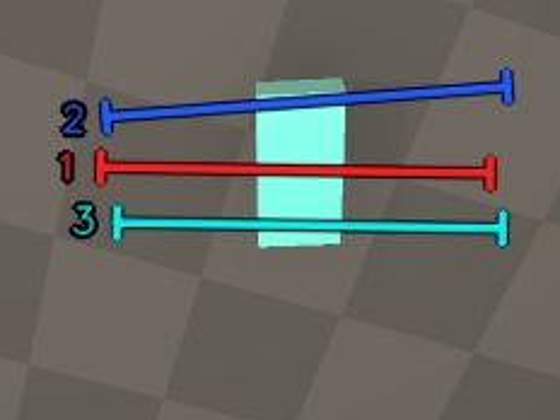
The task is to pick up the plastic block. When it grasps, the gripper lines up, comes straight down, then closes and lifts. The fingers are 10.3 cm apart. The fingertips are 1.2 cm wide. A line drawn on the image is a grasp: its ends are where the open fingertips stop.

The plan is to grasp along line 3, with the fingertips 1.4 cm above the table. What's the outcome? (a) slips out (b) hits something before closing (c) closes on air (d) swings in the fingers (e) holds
c
